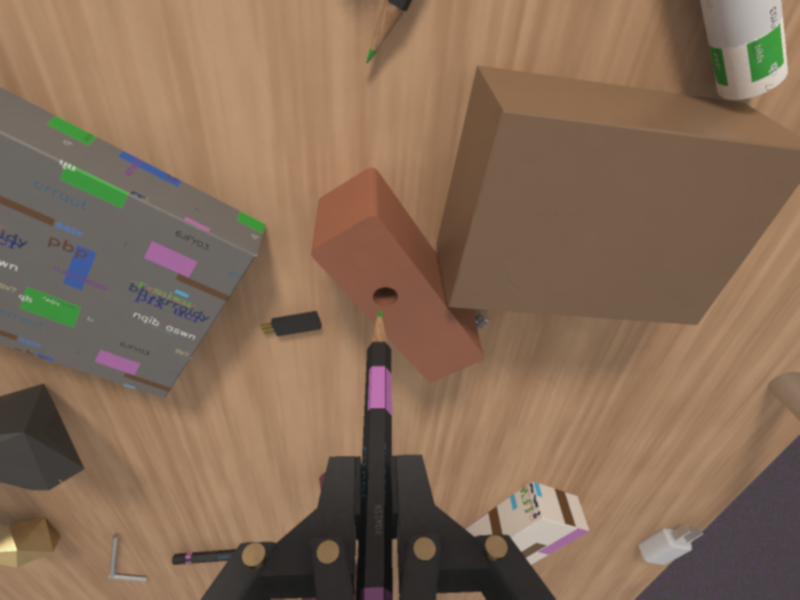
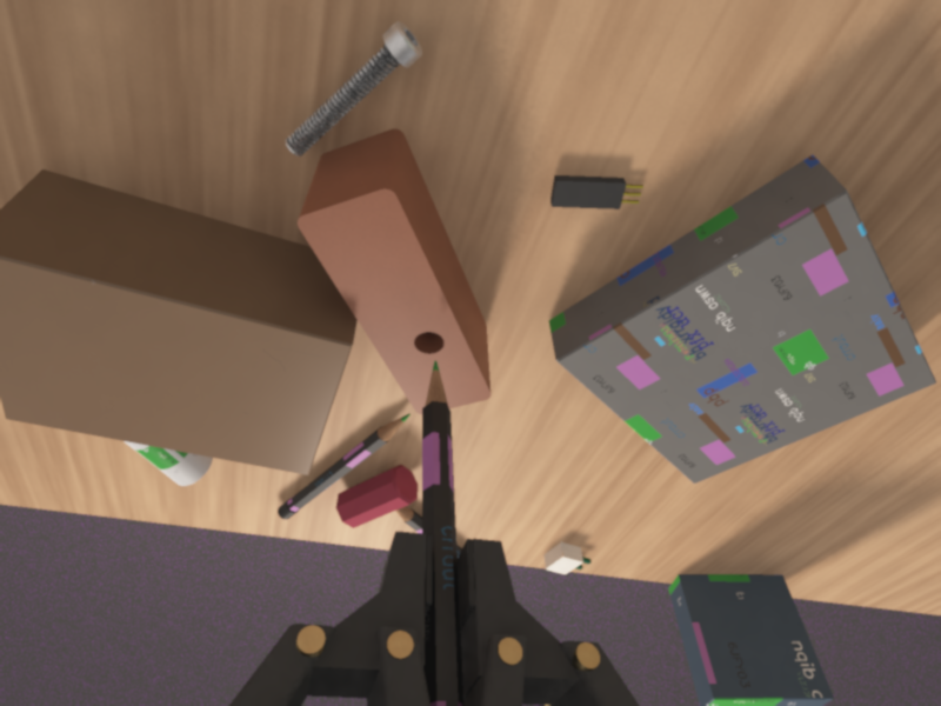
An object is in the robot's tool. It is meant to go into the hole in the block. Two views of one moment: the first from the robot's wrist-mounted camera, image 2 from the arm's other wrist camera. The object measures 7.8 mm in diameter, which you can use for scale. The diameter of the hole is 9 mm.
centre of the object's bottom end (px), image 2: (435, 361)
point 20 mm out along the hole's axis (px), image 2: (427, 393)
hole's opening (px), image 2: (429, 343)
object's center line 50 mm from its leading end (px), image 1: (377, 435)
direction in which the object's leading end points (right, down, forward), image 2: [-0.06, -0.70, 0.71]
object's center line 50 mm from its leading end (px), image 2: (439, 516)
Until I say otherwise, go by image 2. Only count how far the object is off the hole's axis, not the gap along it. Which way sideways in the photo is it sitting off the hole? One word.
right
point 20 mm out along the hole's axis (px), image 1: (387, 336)
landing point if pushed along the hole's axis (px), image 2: (436, 344)
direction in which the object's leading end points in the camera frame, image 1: [-0.02, -0.65, 0.76]
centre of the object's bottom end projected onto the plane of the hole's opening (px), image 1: (379, 297)
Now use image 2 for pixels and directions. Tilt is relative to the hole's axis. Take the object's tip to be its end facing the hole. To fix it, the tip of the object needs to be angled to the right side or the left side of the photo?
It needs to be angled to the right side.
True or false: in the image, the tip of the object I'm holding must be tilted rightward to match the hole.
True
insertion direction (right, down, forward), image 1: [-0.05, -0.65, 0.76]
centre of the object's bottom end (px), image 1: (379, 310)
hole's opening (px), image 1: (385, 296)
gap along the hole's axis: 7.3 mm
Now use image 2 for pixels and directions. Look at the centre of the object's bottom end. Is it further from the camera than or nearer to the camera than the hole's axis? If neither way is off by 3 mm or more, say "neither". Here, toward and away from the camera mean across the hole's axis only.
neither
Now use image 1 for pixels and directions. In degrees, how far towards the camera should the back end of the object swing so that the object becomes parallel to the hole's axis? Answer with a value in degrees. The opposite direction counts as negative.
0
